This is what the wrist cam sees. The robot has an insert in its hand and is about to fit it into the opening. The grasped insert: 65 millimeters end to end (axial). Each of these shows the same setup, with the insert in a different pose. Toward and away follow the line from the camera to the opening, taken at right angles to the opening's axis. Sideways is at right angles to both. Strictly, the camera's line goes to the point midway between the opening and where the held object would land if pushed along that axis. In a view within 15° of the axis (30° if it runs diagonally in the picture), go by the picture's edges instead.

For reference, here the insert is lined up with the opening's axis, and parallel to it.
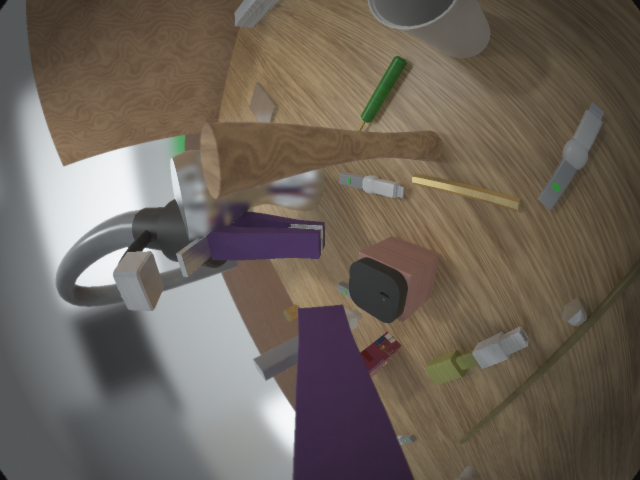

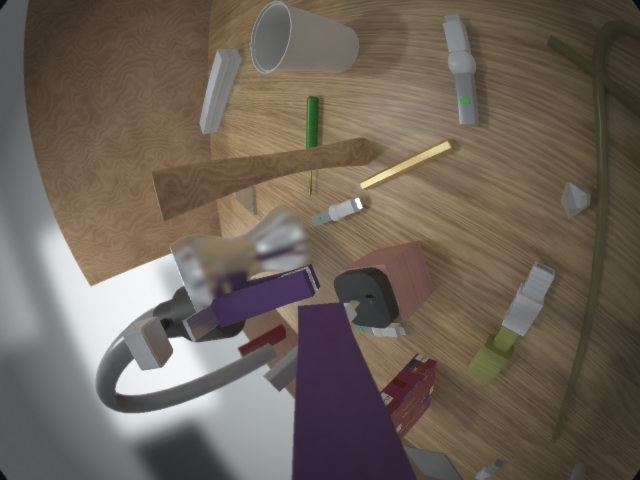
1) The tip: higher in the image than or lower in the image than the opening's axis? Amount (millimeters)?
higher, 2.4 mm

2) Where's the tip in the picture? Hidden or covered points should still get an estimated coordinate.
(354, 301)

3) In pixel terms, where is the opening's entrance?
(369, 296)

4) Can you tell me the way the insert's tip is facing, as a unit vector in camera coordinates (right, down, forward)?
[0.67, -0.51, 0.55]

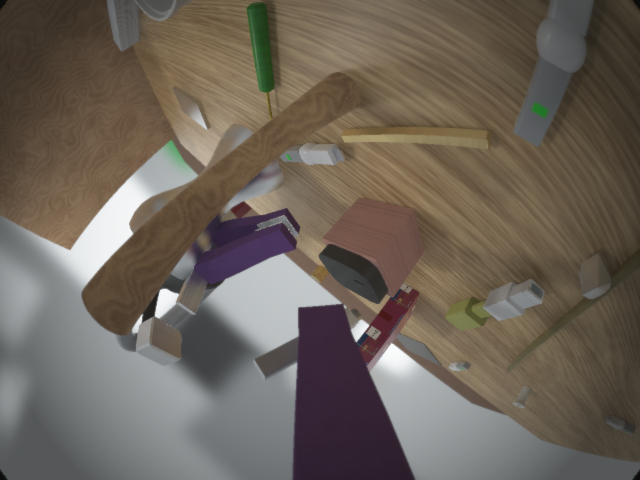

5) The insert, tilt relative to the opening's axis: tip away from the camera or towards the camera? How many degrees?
away, 26°

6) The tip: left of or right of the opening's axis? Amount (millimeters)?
right, 10.8 mm

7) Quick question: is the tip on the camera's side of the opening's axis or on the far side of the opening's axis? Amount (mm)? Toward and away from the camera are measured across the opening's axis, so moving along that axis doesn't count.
far side, 4.0 mm

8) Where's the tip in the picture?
(358, 312)

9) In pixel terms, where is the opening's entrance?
(358, 282)

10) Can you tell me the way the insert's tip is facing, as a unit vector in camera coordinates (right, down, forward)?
[0.78, -0.28, 0.56]

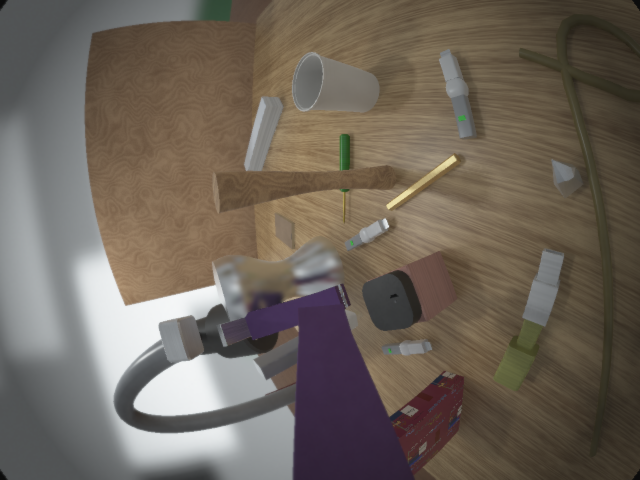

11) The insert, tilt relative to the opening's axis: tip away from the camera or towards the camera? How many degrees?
away, 2°

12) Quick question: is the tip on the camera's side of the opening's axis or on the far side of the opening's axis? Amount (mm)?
far side, 1.3 mm

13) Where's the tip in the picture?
(358, 312)

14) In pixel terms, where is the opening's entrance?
(393, 296)

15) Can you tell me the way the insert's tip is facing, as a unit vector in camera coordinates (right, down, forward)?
[0.78, -0.28, 0.56]

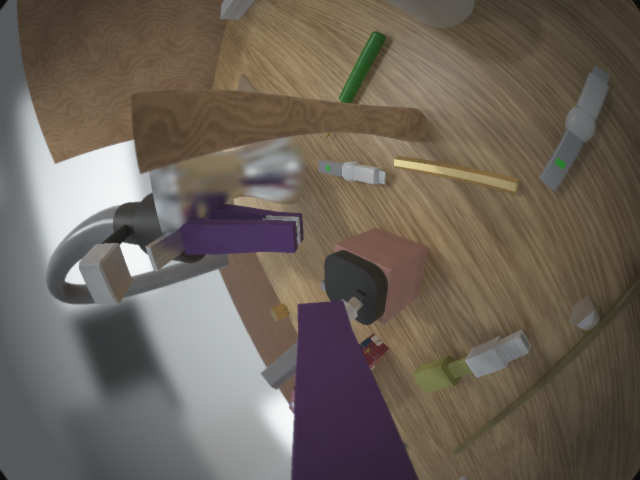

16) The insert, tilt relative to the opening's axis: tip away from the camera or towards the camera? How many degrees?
towards, 17°

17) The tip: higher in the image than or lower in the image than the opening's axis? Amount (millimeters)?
lower, 2.4 mm

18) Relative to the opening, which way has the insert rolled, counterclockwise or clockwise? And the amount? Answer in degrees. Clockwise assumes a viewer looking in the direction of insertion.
clockwise, 10°

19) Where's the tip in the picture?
(357, 299)

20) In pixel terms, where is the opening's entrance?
(361, 292)

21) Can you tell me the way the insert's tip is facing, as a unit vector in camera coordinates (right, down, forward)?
[0.72, -0.59, 0.37]

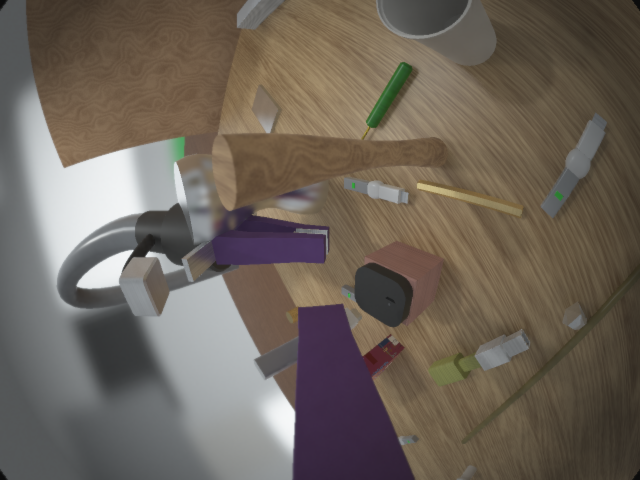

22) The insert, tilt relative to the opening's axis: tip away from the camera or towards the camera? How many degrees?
0°

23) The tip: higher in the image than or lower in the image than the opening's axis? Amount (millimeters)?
higher, 4.8 mm

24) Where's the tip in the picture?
(358, 312)

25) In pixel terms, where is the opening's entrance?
(390, 299)

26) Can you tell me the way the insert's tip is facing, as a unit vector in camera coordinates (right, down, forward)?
[0.78, -0.28, 0.56]

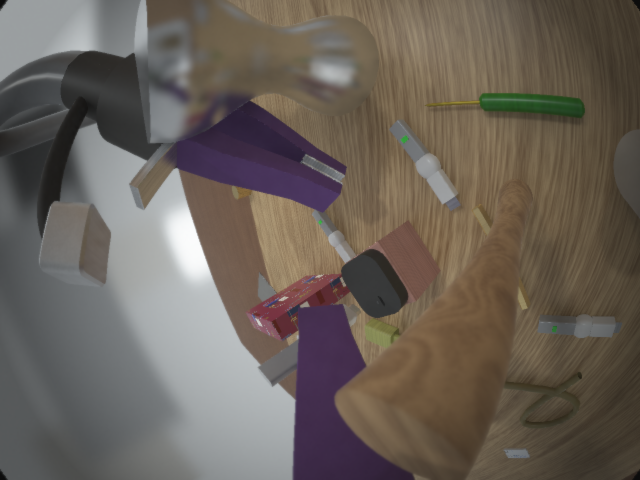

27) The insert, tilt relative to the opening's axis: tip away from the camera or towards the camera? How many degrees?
0°

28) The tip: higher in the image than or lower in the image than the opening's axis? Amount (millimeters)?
higher, 7.5 mm

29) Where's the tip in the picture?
(356, 307)

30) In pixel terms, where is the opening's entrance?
(381, 300)

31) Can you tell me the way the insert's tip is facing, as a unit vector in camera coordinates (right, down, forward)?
[0.72, -0.38, 0.58]

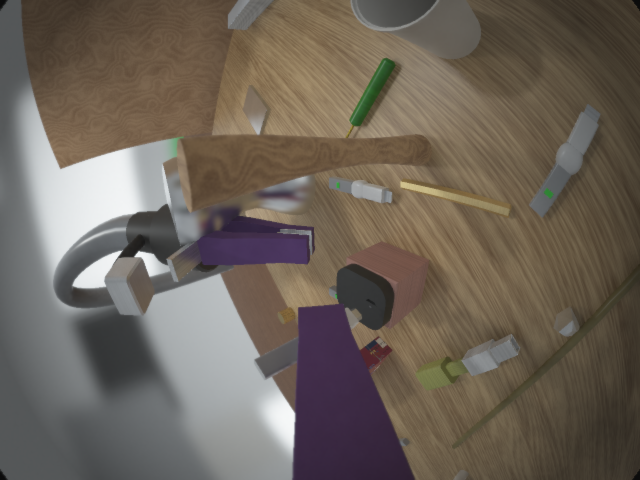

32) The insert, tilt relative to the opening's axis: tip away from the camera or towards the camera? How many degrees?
0°

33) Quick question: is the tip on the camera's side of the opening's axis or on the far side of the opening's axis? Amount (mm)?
camera's side, 4.9 mm

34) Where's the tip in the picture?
(358, 312)

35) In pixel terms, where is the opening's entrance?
(371, 301)

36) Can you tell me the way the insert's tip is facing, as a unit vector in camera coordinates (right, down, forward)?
[0.78, -0.28, 0.56]
